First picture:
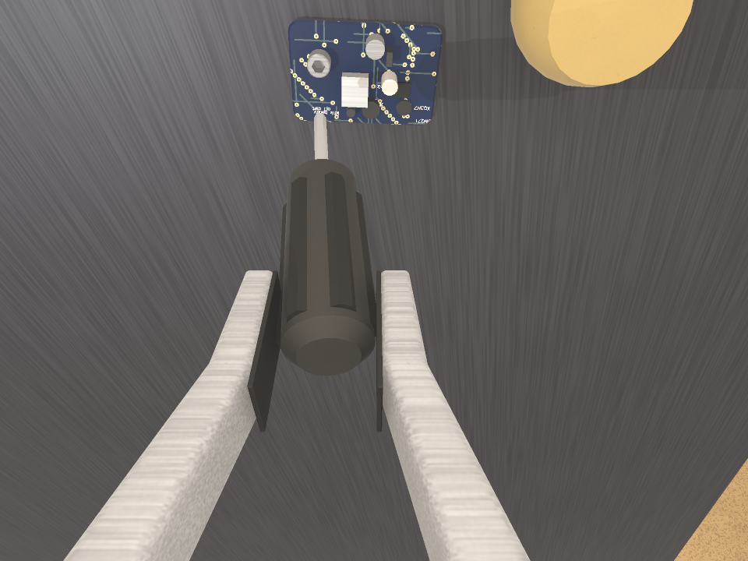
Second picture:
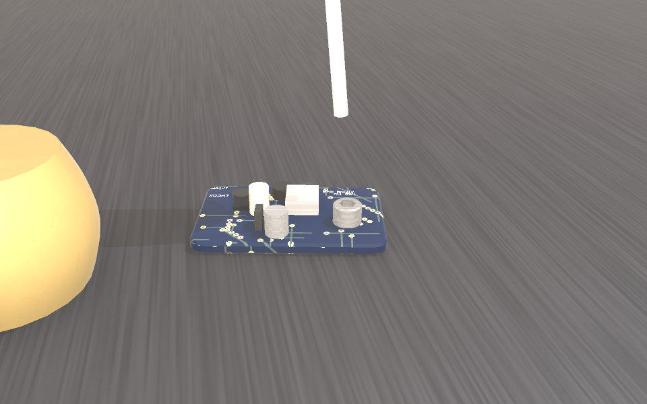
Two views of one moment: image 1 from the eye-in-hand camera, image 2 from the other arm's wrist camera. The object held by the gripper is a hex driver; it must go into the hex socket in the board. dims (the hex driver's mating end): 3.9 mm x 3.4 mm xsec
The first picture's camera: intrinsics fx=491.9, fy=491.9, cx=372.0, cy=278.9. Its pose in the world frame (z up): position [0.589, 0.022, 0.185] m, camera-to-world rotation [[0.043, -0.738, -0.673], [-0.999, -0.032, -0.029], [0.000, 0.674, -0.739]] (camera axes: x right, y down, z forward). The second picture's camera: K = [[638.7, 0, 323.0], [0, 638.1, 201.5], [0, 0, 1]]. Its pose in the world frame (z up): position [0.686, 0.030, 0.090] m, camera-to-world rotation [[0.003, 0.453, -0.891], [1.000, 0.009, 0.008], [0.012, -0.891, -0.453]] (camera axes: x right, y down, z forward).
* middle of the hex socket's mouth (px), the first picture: (318, 66)
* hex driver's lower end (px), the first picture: (319, 117)
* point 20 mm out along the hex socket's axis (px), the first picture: (313, 88)
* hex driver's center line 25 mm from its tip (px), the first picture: (321, 160)
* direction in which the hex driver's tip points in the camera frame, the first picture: [-0.09, -0.73, 0.68]
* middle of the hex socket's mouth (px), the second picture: (347, 203)
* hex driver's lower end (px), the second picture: (341, 116)
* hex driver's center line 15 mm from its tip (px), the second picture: (337, 61)
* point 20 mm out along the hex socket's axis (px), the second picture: (349, 136)
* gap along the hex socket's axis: 23 mm
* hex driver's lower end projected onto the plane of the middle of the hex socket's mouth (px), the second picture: (339, 190)
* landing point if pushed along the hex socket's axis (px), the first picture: (324, 90)
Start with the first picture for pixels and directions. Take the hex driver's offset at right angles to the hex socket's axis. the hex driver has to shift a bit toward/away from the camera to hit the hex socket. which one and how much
toward, 7 mm
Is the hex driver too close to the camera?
No.
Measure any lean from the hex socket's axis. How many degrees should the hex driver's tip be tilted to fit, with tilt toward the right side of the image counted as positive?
6.2°
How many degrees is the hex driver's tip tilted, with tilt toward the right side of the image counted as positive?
-6.2°
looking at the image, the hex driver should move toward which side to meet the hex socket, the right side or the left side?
the left side
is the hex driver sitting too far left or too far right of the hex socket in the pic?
too far right
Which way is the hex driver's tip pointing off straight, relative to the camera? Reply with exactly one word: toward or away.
toward
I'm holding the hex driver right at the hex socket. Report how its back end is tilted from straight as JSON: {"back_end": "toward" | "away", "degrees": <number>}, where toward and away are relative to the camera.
{"back_end": "away", "degrees": 2.9}
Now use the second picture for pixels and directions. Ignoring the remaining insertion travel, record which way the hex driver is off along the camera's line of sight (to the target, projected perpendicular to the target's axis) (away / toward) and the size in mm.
Away, 8 mm
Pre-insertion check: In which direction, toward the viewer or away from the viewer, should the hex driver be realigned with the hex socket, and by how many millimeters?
Toward the viewer, 8 mm
